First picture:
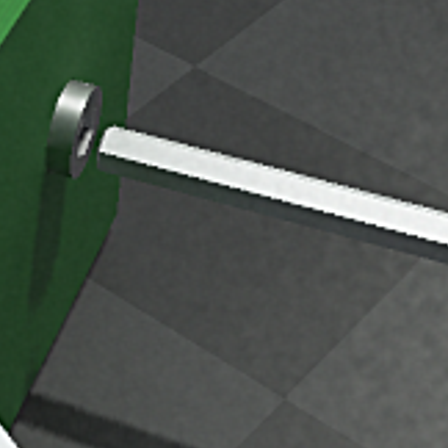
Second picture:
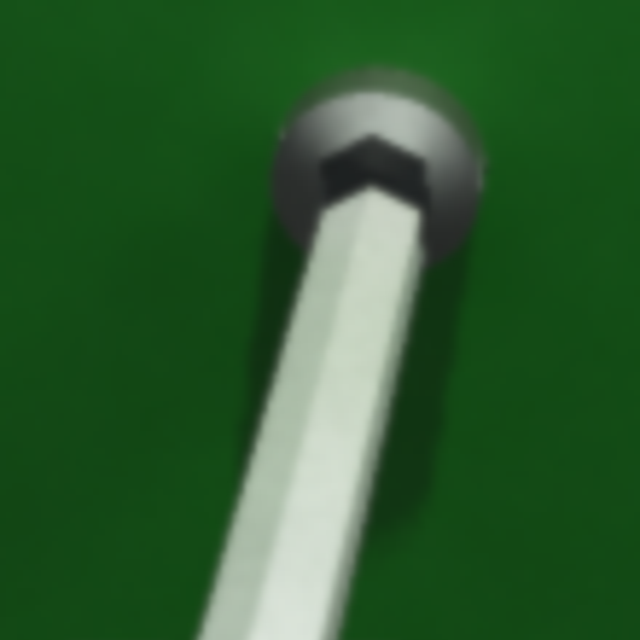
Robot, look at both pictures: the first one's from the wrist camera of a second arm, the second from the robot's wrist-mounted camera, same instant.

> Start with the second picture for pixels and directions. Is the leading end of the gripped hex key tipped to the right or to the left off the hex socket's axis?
right

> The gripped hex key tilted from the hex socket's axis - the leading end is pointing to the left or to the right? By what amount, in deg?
right, 2 degrees

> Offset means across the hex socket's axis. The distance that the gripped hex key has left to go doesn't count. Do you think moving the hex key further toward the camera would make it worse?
No

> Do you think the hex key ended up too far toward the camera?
No

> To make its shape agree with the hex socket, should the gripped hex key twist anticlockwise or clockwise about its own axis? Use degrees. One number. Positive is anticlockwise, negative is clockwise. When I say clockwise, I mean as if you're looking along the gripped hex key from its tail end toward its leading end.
0

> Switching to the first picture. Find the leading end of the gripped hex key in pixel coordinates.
(103, 147)

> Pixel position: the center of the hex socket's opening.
(86, 132)

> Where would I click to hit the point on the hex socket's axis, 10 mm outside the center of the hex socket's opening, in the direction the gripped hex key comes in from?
(182, 158)

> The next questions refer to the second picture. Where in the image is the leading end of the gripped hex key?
(373, 233)

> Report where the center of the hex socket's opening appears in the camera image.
(375, 187)

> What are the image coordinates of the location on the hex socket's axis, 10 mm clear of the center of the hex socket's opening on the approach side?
(354, 299)

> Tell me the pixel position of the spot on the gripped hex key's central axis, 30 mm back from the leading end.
(276, 614)

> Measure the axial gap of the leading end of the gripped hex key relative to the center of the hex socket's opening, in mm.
1.9 mm

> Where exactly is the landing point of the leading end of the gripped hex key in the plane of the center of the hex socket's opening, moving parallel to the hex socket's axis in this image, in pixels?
(377, 213)

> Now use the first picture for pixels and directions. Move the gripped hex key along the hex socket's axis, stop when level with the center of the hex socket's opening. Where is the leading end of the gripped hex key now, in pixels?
(85, 142)

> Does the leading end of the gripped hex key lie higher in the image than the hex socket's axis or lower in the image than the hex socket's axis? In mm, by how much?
lower, 1.0 mm

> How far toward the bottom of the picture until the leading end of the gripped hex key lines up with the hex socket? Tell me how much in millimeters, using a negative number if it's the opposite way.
-1.0

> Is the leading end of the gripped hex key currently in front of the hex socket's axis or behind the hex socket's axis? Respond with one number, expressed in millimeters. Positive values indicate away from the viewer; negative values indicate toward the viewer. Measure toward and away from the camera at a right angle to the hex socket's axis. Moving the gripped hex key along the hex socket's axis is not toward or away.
0.9

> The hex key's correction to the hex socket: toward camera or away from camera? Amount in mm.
Toward camera, 0.9 mm.
